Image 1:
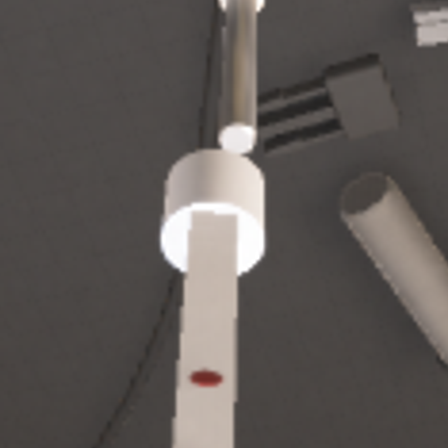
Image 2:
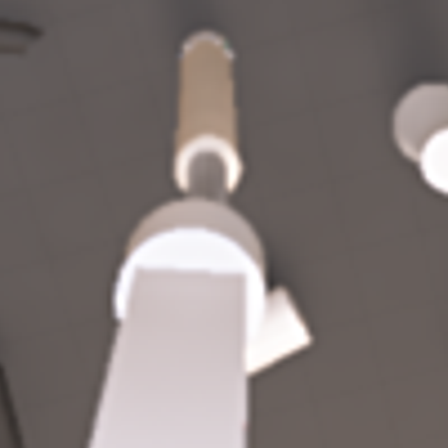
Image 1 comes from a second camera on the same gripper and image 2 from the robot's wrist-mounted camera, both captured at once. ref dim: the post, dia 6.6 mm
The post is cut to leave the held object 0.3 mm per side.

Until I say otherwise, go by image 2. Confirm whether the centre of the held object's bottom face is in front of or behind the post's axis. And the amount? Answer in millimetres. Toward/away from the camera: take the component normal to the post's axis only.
in front, 4 mm

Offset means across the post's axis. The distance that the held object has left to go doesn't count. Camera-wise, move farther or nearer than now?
Farther

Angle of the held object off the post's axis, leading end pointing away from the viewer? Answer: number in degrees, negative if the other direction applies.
0
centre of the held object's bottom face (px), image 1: (215, 186)
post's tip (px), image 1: (237, 140)
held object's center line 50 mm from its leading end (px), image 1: (204, 413)
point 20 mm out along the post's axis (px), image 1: (235, 211)
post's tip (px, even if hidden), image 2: (208, 268)
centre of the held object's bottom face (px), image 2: (194, 266)
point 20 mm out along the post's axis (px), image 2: (209, 317)
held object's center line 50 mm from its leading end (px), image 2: (175, 414)
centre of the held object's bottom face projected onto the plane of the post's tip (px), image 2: (194, 241)
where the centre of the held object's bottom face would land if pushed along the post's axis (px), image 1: (217, 148)

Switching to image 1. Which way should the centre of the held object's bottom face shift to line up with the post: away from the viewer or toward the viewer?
toward
